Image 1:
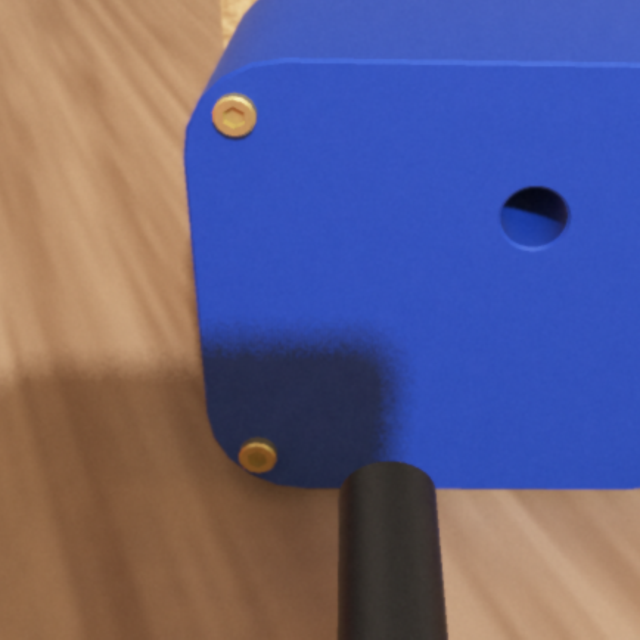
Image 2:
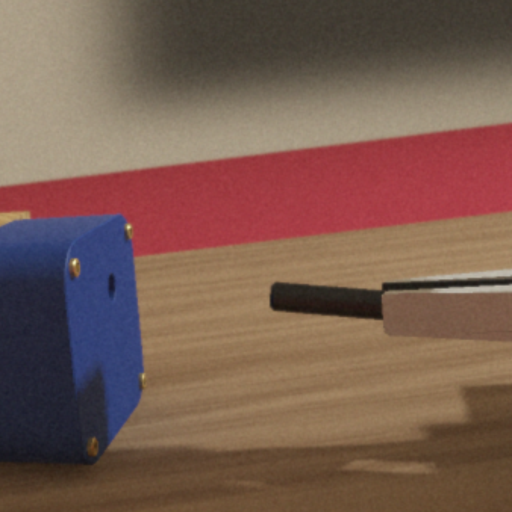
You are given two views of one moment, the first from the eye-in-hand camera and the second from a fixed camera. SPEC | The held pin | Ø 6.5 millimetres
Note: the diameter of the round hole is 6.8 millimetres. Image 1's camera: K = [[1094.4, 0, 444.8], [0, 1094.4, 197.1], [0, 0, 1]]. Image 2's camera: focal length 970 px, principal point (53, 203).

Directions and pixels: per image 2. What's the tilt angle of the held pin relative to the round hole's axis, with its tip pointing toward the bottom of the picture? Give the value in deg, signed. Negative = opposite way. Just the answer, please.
-6

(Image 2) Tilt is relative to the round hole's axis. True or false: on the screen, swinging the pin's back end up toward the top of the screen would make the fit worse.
False

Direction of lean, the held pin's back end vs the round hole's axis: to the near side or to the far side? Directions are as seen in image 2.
far side

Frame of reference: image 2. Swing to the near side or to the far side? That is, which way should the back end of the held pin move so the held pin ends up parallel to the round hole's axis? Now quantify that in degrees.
5° to the near side

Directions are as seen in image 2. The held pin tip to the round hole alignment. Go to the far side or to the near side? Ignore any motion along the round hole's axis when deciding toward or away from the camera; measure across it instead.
far side

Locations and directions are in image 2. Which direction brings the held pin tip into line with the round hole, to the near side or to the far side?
far side

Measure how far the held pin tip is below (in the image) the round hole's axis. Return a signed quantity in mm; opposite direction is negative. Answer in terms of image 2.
3

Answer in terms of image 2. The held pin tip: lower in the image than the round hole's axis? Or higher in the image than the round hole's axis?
lower

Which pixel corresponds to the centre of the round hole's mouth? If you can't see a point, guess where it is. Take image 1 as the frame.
(534, 218)

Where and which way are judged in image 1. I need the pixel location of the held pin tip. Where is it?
(387, 485)

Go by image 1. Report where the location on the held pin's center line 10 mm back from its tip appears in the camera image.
(391, 612)

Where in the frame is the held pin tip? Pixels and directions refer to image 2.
(270, 296)

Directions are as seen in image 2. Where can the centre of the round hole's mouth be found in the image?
(112, 287)

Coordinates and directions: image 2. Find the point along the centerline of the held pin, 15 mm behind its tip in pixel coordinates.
(341, 301)

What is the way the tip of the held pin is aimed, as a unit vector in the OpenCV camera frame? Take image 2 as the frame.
[-0.96, -0.06, 0.26]

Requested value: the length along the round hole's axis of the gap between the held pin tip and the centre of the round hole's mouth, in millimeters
40

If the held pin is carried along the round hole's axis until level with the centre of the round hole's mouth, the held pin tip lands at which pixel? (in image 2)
(97, 300)

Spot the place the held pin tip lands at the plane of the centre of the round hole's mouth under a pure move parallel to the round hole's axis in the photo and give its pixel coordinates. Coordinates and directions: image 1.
(399, 217)

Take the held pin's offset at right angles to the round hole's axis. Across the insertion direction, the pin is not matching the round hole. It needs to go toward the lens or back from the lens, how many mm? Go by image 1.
Back from the lens, 1 mm.

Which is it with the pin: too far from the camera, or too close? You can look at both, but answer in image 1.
Too close to the camera, 1 mm.
